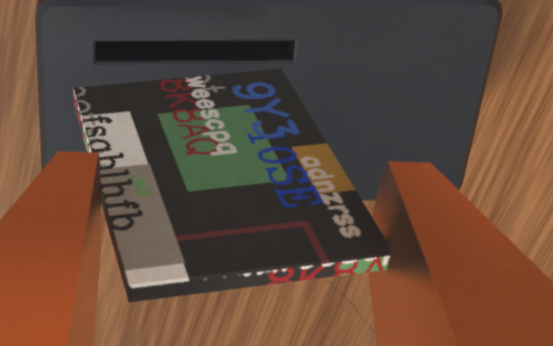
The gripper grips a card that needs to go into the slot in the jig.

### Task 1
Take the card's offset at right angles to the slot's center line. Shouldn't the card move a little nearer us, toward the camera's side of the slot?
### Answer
No

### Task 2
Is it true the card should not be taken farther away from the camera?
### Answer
No

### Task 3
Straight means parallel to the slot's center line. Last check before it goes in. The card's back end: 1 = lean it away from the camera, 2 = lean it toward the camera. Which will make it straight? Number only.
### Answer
2

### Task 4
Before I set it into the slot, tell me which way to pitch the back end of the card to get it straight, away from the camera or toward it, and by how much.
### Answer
Toward the camera by 7°

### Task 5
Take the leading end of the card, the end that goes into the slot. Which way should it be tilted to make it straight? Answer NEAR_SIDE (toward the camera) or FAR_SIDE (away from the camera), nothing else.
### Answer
FAR_SIDE

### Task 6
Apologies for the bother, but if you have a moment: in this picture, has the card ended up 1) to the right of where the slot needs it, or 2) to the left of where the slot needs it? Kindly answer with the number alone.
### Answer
2

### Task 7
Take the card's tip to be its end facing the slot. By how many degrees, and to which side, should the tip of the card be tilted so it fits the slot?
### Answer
8° to the right

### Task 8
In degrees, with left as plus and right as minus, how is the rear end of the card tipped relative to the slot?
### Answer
-8°
